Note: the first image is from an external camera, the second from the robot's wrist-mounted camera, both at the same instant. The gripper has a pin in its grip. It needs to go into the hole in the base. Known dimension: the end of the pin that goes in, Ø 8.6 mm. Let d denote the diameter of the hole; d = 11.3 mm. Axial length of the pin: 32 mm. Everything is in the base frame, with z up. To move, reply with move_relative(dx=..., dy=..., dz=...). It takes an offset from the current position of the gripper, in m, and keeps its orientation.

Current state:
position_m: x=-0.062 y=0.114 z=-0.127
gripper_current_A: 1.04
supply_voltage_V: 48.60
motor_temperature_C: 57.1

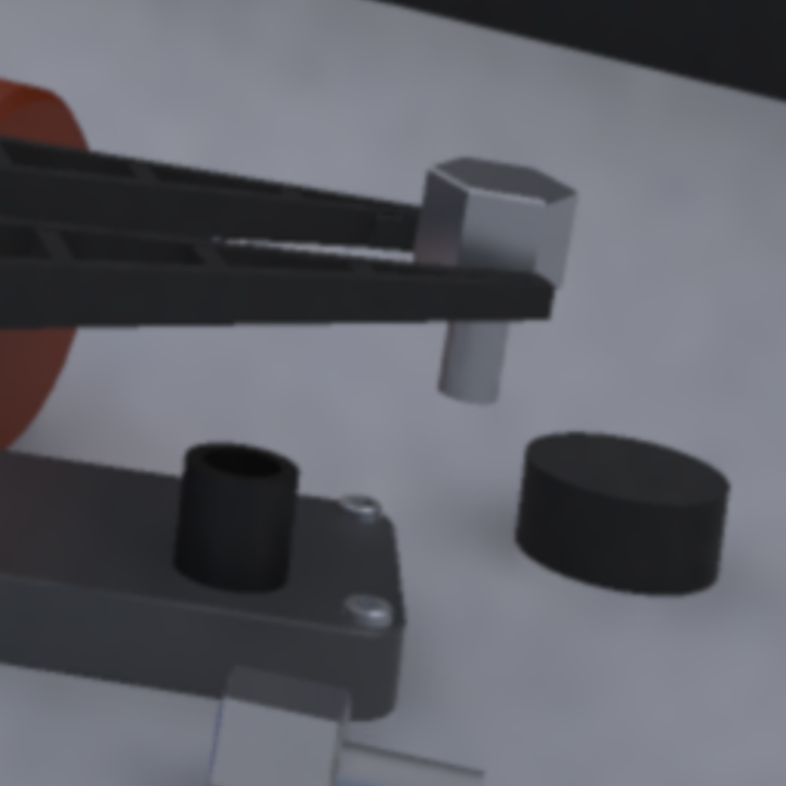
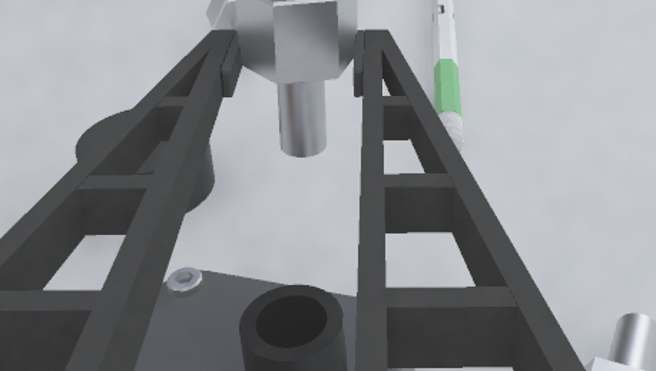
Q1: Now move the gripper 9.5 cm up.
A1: move_relative(dx=0.000, dy=0.000, dz=0.095)
